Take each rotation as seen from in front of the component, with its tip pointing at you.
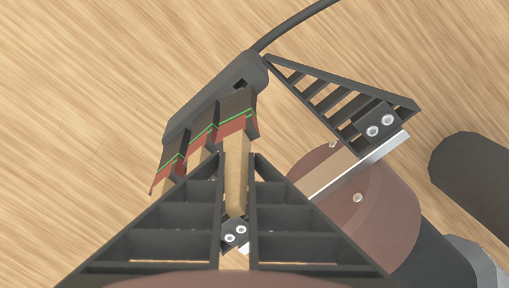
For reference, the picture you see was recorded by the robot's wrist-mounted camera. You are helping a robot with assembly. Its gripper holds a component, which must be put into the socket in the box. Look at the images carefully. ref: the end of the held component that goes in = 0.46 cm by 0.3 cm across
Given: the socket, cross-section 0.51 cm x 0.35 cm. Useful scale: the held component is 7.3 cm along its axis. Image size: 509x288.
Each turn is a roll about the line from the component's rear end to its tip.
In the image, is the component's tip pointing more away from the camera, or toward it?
away
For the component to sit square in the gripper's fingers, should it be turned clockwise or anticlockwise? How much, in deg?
anticlockwise, 30°
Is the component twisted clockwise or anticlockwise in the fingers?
clockwise
